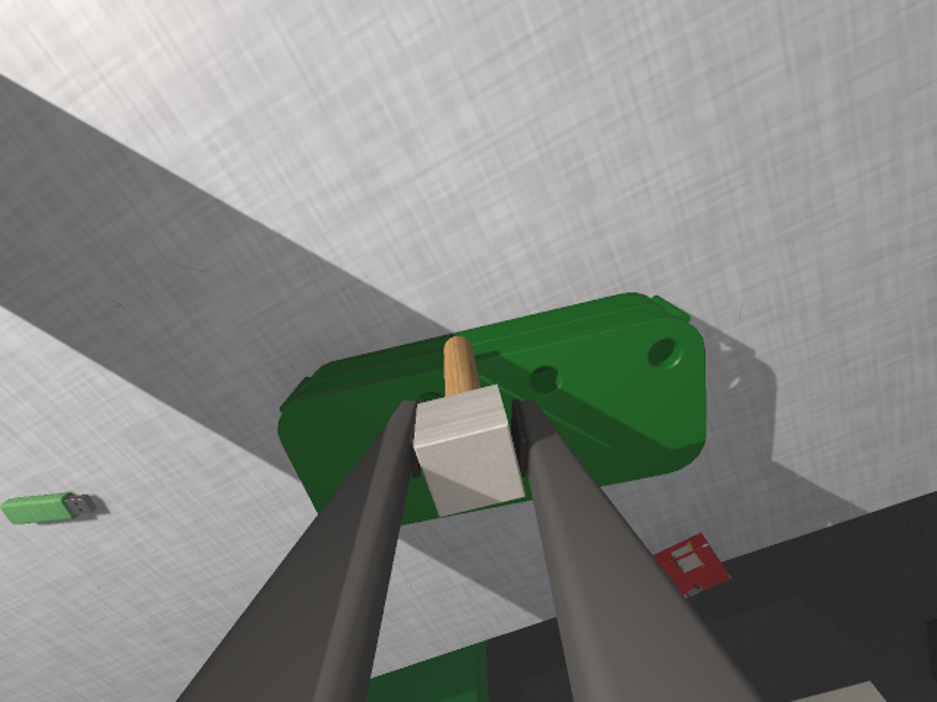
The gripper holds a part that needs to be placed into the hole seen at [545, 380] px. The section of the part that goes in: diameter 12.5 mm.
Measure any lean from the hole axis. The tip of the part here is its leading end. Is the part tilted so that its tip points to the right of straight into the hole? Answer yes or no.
no
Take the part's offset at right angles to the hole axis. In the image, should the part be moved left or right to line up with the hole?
Right
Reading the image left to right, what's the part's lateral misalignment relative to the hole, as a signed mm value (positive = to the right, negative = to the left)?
-35.4 mm
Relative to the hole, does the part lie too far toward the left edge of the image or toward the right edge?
It lies too far toward the left edge.
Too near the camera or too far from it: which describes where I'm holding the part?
Too near the camera.
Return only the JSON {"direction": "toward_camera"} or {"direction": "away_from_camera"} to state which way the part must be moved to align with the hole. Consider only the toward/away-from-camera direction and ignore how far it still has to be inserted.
{"direction": "away_from_camera"}
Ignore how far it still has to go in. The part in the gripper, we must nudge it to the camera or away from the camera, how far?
Away from the camera, 23.7 mm.
